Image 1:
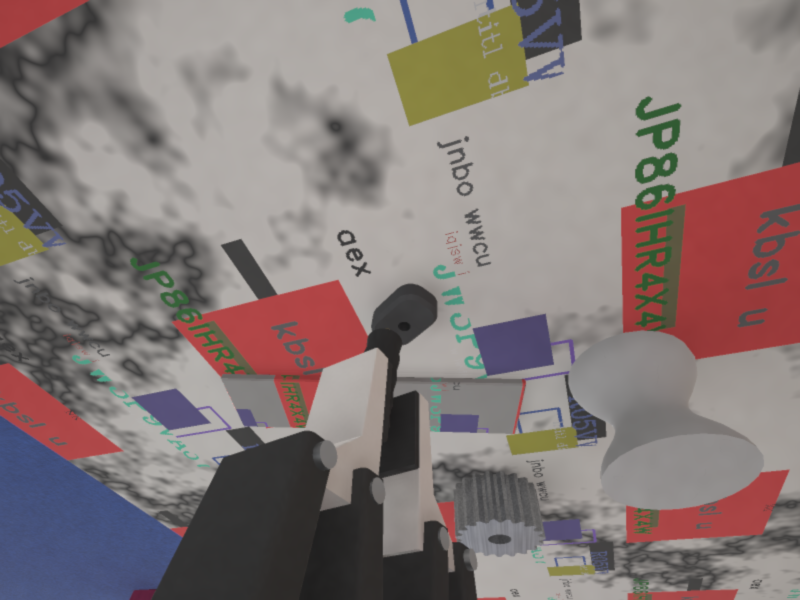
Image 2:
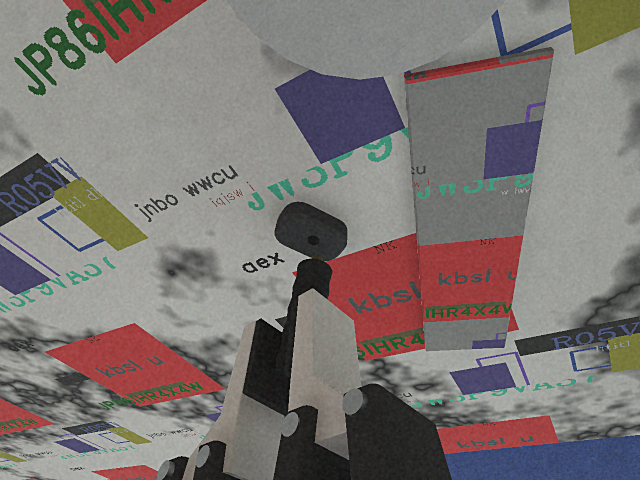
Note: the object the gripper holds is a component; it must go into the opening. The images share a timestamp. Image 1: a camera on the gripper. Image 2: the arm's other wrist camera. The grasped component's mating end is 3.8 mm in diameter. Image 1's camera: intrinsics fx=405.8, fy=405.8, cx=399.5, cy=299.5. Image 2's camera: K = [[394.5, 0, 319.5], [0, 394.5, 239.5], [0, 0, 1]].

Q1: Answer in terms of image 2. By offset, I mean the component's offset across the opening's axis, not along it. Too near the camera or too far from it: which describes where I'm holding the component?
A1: Too far from it.

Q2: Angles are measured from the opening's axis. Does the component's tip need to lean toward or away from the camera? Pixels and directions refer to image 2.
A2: It needs to lean away from the camera.

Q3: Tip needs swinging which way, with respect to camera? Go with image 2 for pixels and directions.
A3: Away from the camera.

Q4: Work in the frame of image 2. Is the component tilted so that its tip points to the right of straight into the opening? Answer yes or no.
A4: yes
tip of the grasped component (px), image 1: (386, 332)
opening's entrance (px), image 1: (404, 326)
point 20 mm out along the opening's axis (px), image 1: (400, 370)
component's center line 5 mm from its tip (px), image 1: (384, 342)
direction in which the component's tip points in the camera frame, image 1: [0.10, -0.56, 0.82]
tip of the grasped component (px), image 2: (316, 258)
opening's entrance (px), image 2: (313, 240)
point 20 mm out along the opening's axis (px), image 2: (307, 286)
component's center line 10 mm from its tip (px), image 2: (312, 282)
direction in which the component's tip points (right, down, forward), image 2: [0.14, -0.71, 0.69]
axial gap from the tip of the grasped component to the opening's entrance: 3 mm
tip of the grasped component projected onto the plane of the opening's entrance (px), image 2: (317, 252)
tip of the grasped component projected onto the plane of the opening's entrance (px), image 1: (387, 326)
